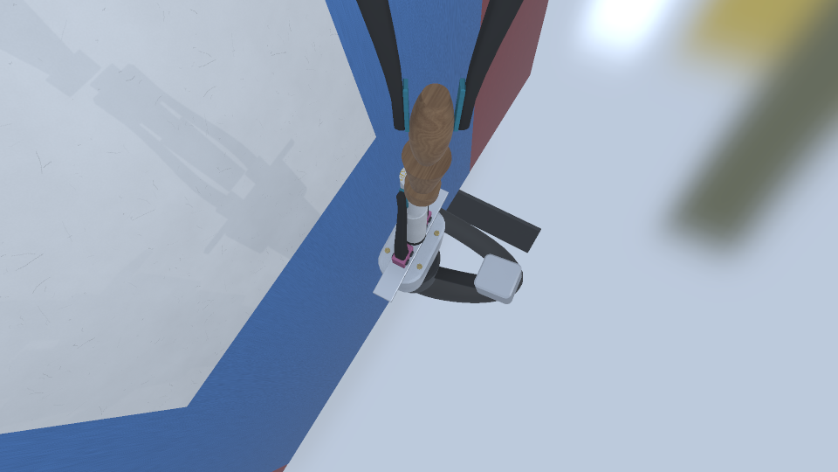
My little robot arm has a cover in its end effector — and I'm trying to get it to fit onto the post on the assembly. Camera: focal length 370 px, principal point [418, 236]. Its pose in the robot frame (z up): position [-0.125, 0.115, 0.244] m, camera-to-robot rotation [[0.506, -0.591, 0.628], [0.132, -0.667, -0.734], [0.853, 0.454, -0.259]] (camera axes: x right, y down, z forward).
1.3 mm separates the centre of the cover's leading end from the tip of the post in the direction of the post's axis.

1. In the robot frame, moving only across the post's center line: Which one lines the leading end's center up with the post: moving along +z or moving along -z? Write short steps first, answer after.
Move right ≈ -4.9 mm, along [0.51, 0.13, 0.85]
Move to the far side ≈ 8.9 mm, along [0.74, 0.43, -0.51]
z: -4.9 × 0.85 + 8.9 × -0.51 = -8.7 mm
=> -z
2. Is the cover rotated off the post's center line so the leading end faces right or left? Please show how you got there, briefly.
Leading end at [421, 190]
50 mm back along its center line: [429, 141]
If it were straight, that would be at [423, 140]
The difference has a component of 6.0 px right
At about 2.49 px/mm, that's 6.0 / 2.49 = 2.4 mm
Its tail end leans asin(2.4 / 50) = 3° that way, so its leading end points left
=> Left
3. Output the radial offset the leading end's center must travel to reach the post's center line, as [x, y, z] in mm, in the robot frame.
[4.1, 3.2, -8.7]
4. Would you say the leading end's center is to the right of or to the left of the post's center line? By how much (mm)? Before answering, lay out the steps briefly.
Leading end at [421, 190], post at [412, 176]
Gap along the axis ≈ 1.3 mm
Pushed straight on, it lands at [421, 191]
Its miss has a component of 9.1 px right
Scale that way ≈ 1.86 px/mm
Offset = 9.1 / 1.86 = 4.9 mm
=> Right, 4.9 mm
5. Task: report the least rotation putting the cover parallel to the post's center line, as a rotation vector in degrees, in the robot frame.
[-2, -1, 1]
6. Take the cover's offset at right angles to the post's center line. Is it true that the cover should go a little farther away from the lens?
Yes
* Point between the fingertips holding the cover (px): [431, 126]
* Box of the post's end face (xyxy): [399, 164, 425, 188]
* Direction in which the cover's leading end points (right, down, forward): [-0.05, 0.28, 0.96]
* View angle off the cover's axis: 23°
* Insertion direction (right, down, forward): [0.00, 0.28, 0.96]
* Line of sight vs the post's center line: 25°
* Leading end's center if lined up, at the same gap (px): [412, 175]
